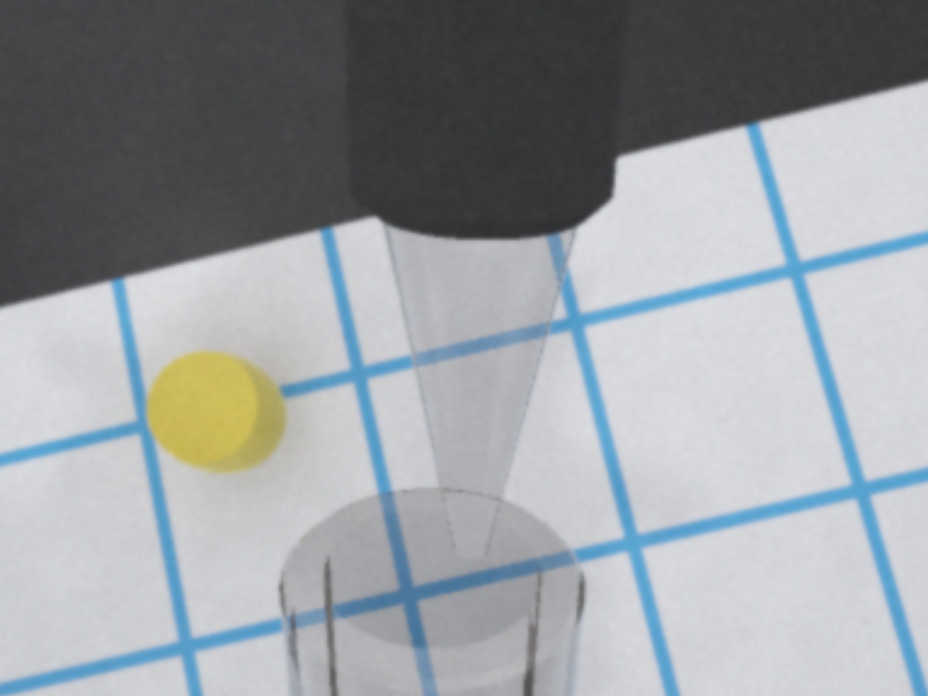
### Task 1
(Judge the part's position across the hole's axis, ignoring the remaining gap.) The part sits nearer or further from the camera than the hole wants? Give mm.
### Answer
Further, 1 mm.
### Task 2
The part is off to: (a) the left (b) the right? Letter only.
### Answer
b
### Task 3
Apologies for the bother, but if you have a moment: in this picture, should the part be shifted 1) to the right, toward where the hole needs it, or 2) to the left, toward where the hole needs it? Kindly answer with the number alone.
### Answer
2
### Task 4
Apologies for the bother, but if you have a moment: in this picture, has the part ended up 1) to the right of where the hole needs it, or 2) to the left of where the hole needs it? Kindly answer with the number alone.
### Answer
1
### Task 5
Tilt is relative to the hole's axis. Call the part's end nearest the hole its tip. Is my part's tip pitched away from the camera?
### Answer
No.
